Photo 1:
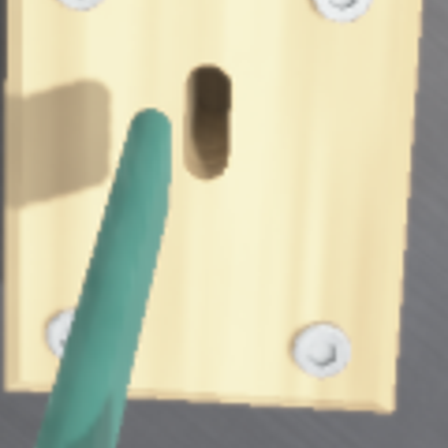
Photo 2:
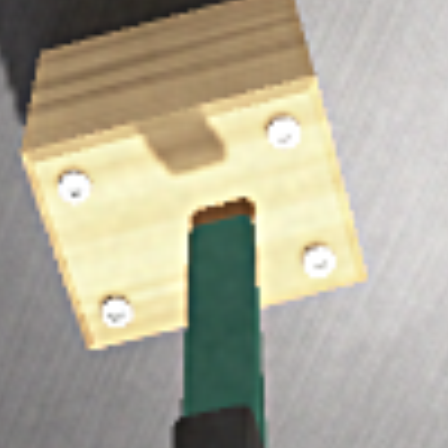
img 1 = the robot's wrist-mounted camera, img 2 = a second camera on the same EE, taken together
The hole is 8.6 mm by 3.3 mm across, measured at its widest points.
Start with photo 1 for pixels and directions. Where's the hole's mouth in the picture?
x=206, y=123
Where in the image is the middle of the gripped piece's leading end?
x=149, y=165
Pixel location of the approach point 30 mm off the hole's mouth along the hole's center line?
x=174, y=270
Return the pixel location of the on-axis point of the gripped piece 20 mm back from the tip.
x=120, y=280
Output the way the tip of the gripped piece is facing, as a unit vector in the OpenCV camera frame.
[0.10, -0.40, 0.91]
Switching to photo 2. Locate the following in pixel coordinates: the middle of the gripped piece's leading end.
x=221, y=231
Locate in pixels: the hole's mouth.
x=223, y=215
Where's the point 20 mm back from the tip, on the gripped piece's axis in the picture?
x=222, y=312
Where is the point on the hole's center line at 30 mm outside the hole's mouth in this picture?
x=233, y=331
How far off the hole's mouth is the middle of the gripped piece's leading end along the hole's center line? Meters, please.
0.0110 m
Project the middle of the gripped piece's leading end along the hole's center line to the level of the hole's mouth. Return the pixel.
x=218, y=193
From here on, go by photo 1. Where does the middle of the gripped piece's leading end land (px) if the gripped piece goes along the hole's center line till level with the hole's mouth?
x=162, y=118
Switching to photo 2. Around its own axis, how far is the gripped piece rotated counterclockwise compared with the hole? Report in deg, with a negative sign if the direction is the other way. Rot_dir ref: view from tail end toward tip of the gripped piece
0
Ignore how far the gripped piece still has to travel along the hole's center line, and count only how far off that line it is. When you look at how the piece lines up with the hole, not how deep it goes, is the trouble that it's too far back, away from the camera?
No
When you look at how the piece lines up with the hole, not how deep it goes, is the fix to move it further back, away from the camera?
Yes
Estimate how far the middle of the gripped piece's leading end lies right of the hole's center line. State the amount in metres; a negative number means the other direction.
-0.0003
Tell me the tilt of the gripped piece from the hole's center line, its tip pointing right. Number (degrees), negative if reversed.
+2
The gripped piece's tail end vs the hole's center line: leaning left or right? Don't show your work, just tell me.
Left
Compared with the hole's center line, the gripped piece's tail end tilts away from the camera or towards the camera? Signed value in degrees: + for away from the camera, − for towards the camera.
0
